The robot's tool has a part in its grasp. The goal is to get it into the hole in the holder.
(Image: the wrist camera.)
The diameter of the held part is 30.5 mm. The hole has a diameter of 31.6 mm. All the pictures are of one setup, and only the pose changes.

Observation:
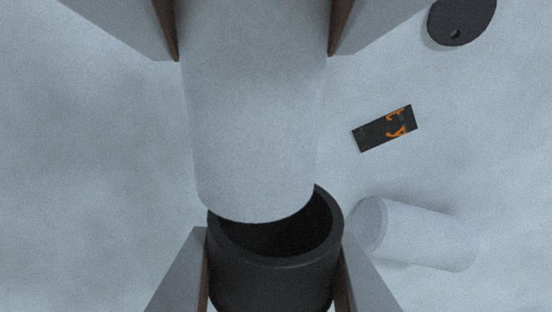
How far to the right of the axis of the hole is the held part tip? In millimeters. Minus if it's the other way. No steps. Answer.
-5.9
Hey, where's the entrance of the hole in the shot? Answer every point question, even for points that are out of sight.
(275, 213)
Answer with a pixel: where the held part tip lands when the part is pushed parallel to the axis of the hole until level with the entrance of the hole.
(253, 213)
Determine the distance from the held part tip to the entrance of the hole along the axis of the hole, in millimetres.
9.2

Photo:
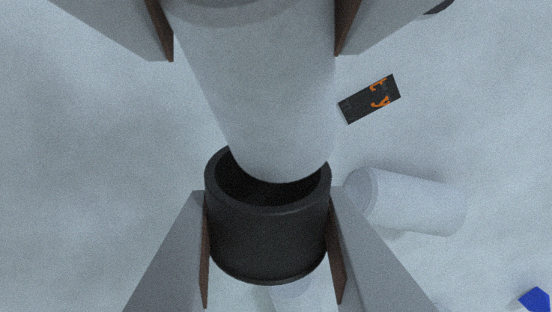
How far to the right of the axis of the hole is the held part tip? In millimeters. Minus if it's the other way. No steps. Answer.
4.4
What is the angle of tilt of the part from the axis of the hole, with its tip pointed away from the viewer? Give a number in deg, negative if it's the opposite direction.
27
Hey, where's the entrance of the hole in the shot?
(267, 170)
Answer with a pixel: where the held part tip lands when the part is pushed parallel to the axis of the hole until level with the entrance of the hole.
(282, 162)
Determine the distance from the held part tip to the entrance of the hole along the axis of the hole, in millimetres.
8.9

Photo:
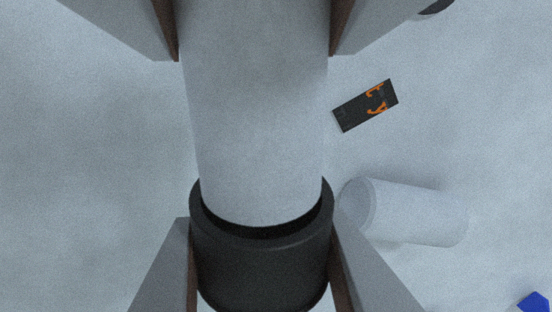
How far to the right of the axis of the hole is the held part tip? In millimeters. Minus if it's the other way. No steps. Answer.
0.1
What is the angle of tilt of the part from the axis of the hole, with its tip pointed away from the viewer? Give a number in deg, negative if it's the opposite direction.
-3
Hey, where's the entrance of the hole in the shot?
(260, 195)
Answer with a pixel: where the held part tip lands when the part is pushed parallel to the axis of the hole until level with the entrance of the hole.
(261, 195)
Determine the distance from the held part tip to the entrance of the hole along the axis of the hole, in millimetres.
1.0

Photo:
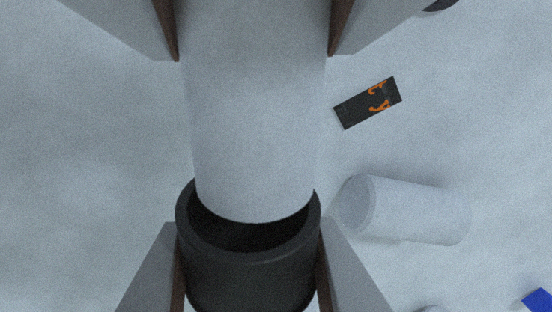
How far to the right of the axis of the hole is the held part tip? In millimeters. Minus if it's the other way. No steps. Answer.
2.1
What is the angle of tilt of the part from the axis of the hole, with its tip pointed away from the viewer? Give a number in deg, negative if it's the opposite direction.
-3
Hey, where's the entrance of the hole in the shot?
(247, 204)
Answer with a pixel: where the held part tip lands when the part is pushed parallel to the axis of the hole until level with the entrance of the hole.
(254, 192)
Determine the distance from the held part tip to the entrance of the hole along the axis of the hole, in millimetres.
1.9
